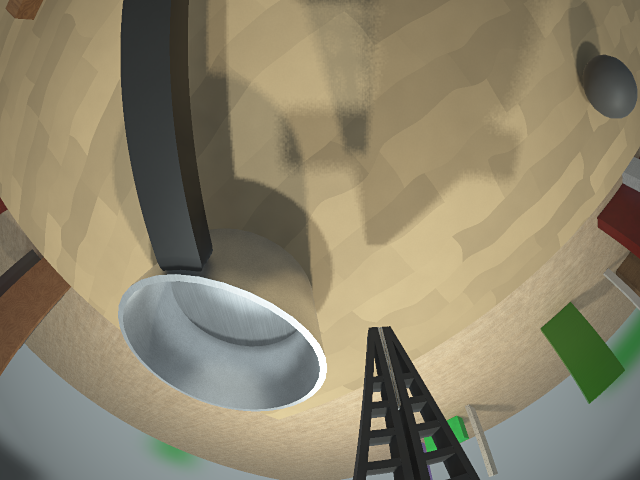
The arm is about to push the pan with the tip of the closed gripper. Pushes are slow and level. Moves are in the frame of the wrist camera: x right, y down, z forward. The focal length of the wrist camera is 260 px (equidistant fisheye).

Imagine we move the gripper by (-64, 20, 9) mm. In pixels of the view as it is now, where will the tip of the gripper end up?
(252, 357)

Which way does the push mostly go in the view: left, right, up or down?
left

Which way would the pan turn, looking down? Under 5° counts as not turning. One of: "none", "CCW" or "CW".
CW

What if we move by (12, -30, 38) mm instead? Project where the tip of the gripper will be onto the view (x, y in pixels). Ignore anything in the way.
(385, 261)

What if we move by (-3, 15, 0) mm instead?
(372, 358)

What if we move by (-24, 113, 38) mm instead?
(325, 445)
